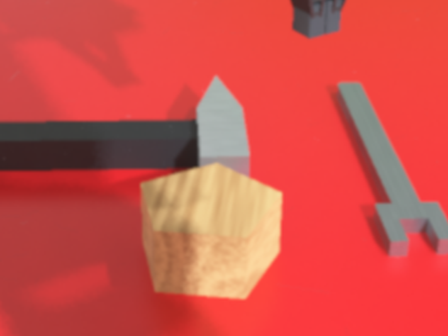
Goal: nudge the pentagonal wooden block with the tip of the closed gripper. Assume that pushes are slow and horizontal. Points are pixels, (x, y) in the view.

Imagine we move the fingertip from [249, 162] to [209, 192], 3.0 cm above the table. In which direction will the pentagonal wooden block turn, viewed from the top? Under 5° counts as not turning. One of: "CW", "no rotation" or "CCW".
CCW
